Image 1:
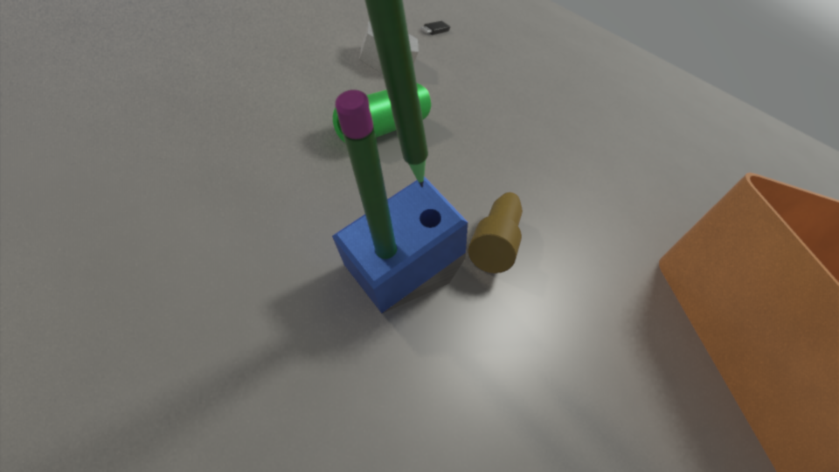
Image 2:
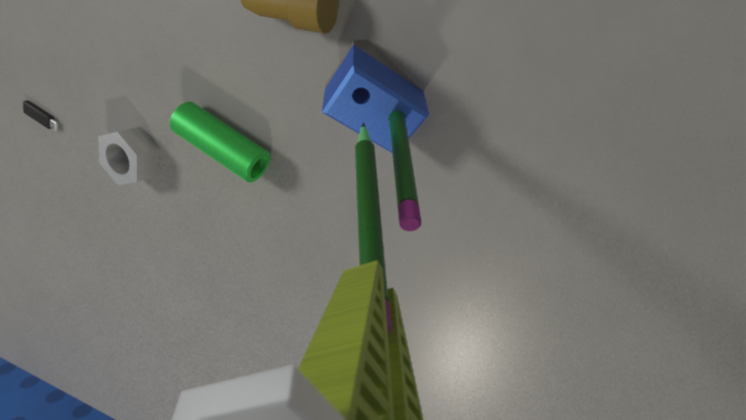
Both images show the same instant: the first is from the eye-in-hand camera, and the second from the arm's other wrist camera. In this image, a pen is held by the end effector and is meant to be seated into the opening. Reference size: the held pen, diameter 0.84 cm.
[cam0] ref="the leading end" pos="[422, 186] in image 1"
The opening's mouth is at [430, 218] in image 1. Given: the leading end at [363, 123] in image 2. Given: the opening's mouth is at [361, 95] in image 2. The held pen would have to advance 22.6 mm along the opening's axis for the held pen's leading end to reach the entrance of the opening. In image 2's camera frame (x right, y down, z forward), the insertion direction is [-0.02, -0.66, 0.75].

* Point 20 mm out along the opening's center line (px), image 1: [428, 190]
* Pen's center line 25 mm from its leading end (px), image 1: [413, 142]
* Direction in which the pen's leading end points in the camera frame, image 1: [0.12, 0.45, 0.89]
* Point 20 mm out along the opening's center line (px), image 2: [361, 115]
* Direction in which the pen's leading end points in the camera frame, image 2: [-0.05, -0.70, 0.71]
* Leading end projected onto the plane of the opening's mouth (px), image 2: [362, 100]
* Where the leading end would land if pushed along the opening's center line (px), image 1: [424, 218]

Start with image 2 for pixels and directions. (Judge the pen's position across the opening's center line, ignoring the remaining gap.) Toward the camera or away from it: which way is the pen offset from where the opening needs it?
Away

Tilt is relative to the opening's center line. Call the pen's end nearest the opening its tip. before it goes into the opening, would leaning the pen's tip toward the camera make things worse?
yes

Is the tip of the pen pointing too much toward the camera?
Yes

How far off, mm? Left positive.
-0.9 mm

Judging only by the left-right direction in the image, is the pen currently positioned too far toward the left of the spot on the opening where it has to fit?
No

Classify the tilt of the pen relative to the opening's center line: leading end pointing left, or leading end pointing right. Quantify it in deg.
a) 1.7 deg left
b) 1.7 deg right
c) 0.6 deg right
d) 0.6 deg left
a

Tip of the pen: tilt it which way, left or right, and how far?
1.7° to the right
